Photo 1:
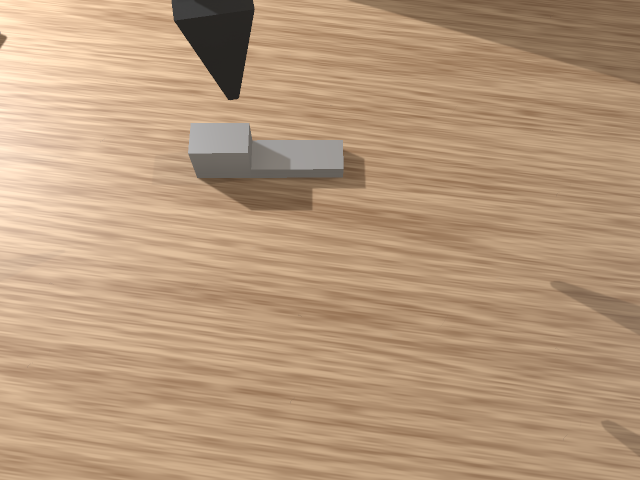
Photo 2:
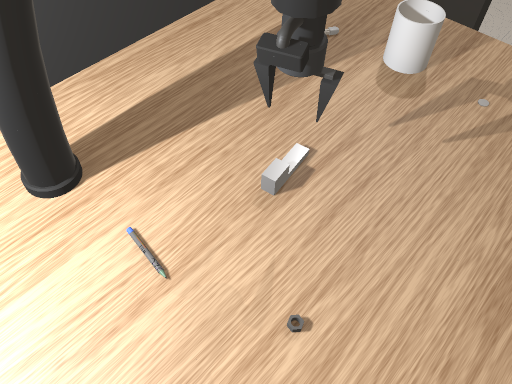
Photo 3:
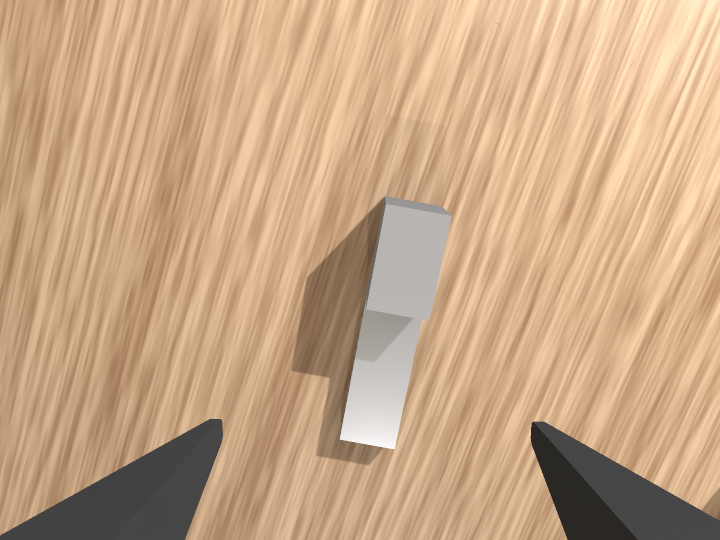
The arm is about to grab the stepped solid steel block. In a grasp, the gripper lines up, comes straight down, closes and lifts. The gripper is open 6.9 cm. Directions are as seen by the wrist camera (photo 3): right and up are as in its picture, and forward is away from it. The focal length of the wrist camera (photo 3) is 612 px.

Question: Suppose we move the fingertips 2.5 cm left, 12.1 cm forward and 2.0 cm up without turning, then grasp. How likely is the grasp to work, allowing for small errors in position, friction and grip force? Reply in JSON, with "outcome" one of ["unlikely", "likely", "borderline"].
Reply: {"outcome": "unlikely"}

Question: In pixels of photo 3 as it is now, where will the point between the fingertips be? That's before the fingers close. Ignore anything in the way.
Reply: [309, 307]

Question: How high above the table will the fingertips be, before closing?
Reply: 1.9 cm

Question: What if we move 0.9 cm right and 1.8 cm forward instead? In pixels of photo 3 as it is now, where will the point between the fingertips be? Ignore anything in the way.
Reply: [410, 411]

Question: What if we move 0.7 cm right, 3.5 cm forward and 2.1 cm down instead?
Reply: [397, 470]

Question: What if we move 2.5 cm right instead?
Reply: [489, 429]
